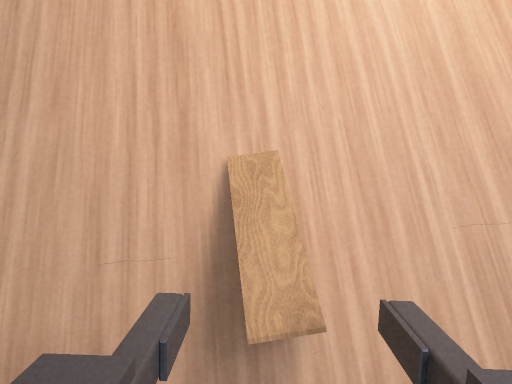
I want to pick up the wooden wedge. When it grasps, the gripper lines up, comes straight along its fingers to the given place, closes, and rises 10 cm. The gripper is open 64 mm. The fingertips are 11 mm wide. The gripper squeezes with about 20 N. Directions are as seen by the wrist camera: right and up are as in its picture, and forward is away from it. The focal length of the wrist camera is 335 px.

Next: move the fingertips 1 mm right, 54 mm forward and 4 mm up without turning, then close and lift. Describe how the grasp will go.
It's held firmly, and lifts cleanly.

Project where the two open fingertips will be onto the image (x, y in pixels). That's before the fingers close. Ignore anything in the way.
[212, 263] and [340, 268]

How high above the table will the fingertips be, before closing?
26 mm

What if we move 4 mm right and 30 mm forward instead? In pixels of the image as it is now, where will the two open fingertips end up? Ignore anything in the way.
[212, 284] and [361, 289]

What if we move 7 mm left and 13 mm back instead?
[160, 322] and [371, 330]

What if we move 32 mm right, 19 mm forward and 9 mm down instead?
[279, 313] and [441, 319]

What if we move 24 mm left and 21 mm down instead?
[121, 370] and [308, 377]
